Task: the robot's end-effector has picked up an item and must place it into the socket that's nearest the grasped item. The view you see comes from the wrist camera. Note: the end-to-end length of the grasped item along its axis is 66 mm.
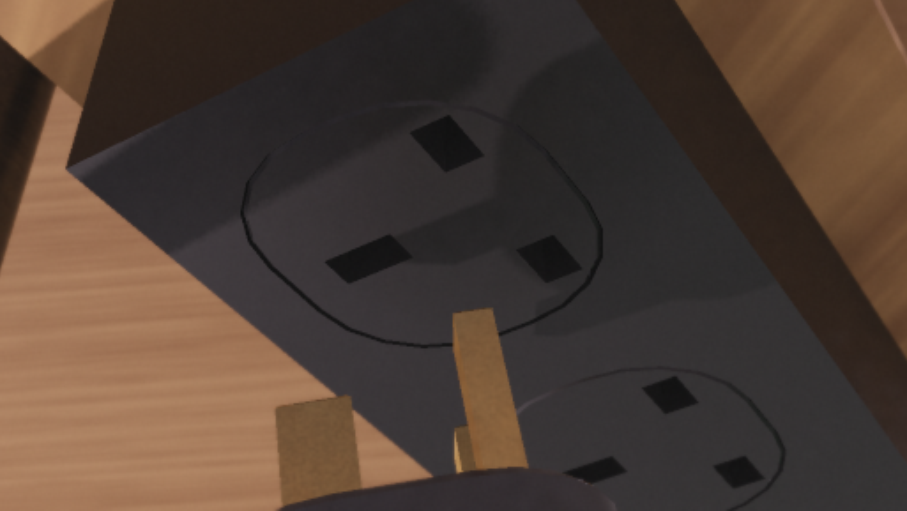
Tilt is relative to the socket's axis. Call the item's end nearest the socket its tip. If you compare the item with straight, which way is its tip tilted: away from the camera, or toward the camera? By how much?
Toward the camera, 1.7 degrees
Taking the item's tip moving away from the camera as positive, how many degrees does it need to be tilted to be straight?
1.7°
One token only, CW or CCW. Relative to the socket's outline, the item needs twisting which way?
CCW
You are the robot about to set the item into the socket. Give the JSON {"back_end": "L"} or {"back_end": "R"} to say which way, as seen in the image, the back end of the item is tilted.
{"back_end": "R"}
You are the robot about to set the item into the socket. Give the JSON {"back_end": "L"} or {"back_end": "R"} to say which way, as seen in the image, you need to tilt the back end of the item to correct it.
{"back_end": "L"}
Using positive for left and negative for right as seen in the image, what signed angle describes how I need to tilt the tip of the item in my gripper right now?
-8.6°
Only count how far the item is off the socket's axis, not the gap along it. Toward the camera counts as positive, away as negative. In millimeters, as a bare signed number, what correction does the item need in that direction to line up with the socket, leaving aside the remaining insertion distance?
11.2
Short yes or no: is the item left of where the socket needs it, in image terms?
Yes
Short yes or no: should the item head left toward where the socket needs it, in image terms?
No
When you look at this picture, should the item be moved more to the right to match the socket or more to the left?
right
